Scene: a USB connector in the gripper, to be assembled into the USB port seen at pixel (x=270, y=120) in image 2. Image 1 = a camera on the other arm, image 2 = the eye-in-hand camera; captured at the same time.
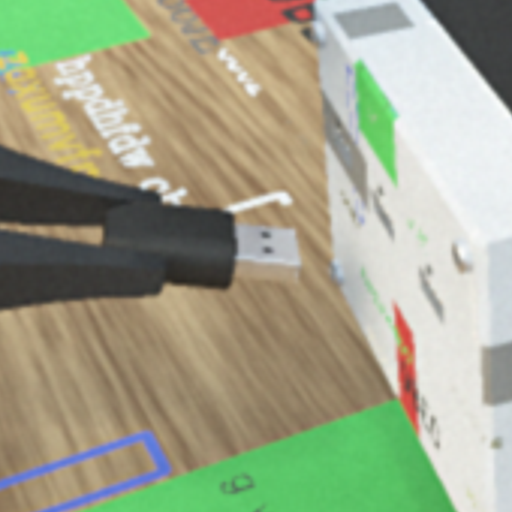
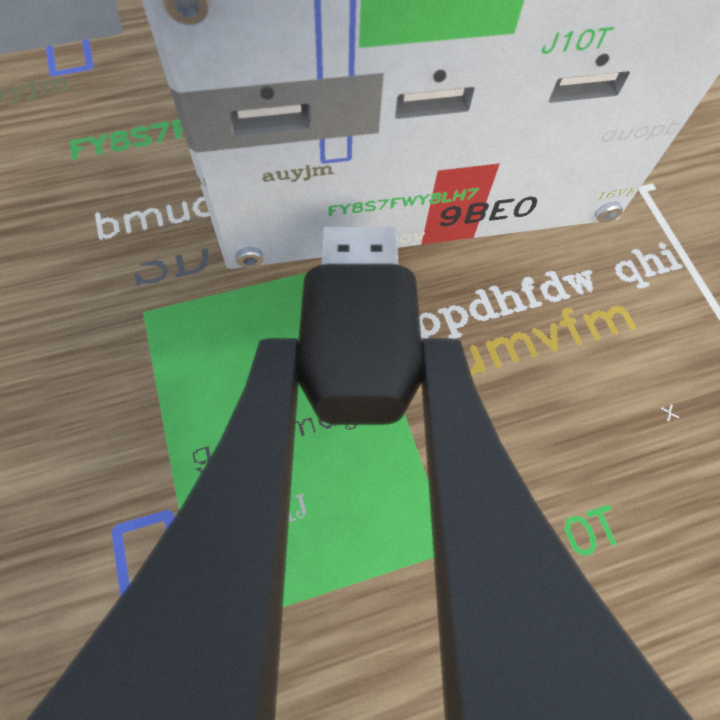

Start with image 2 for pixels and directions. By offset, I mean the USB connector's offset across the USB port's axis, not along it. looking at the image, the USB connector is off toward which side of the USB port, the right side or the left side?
the right side
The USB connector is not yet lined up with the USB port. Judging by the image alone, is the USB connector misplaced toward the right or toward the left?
Toward the right
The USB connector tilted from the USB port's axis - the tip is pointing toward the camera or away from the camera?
away
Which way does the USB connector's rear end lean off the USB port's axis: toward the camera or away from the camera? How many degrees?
16° toward
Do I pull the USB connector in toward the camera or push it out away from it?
Pull it in toward the camera, 15 mm.
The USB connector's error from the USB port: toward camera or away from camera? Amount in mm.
Away from camera, 15 mm.
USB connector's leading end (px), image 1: (295, 256)
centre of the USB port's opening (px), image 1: (341, 145)
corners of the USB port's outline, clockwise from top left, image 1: (331, 119), (349, 150), (351, 172), (332, 141)
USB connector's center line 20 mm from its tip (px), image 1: (188, 245)
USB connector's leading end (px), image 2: (359, 236)
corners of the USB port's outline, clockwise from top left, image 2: (227, 111), (310, 103), (311, 128), (233, 136)
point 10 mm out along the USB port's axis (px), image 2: (278, 170)
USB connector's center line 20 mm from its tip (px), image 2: (359, 324)
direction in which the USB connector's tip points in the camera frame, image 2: [0.00, -0.78, 0.63]
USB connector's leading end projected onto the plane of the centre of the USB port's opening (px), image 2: (346, 174)
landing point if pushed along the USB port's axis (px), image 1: (364, 240)
